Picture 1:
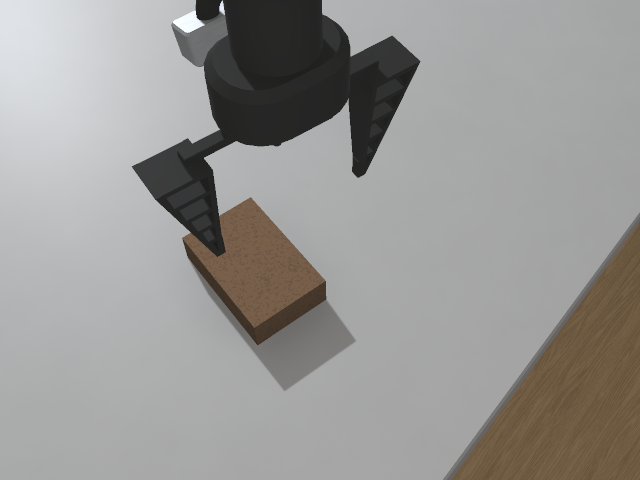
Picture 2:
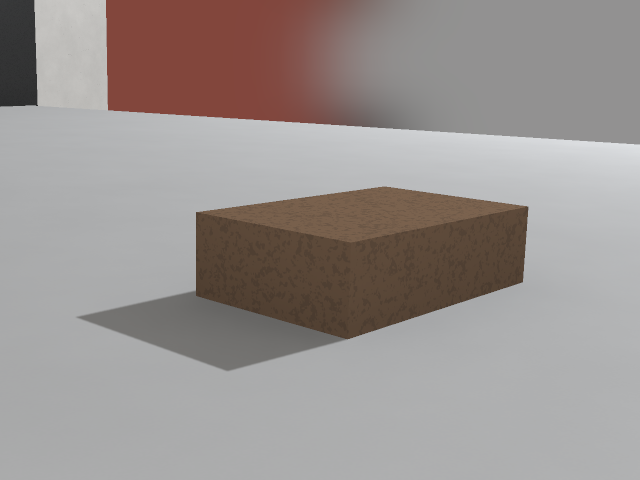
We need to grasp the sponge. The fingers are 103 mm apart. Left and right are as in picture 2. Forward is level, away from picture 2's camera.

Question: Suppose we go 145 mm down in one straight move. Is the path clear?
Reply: No.
